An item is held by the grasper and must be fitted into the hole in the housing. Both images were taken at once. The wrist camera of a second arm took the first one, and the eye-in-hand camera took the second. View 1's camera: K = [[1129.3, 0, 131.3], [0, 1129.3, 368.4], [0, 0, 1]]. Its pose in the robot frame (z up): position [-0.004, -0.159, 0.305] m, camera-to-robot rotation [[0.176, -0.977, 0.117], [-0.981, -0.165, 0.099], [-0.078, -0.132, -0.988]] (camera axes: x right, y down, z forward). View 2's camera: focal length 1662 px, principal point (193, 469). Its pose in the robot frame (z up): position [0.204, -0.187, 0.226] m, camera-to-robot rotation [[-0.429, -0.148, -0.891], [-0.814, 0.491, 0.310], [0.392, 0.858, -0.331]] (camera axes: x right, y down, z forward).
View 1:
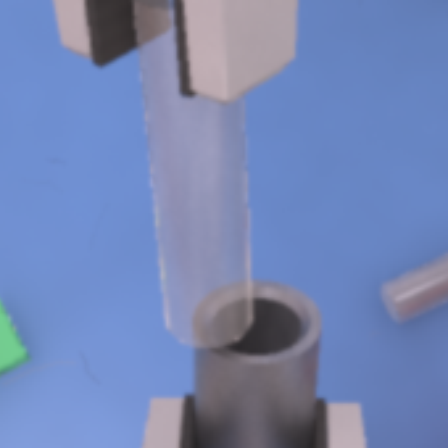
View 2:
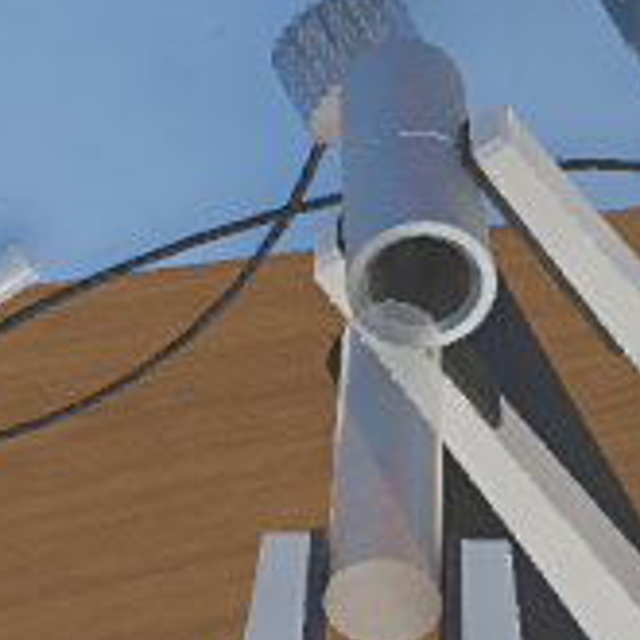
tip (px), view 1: (209, 323)
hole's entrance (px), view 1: (256, 320)
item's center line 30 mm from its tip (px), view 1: (195, 120)
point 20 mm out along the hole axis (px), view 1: (260, 195)
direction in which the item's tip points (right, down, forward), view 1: [0.10, 0.76, 0.65]
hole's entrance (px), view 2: (420, 287)
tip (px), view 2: (391, 338)
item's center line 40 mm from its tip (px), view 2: (384, 564)
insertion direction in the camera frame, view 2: [0.05, -0.62, 0.78]
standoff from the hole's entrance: 1.6 mm
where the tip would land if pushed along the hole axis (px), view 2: (391, 330)
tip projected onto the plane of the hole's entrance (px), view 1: (209, 332)
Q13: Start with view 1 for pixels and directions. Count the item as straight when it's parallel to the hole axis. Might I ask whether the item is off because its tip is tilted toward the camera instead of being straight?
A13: Yes
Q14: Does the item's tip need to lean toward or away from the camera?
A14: It needs to lean away from the camera.
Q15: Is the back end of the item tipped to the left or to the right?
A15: left
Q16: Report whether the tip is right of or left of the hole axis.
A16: left
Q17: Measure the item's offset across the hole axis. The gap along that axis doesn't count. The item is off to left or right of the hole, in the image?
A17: Left
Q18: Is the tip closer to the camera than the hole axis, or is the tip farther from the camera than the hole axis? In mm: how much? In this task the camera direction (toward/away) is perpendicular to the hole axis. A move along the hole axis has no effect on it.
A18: closer, 2.6 mm
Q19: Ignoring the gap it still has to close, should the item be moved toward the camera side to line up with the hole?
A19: No
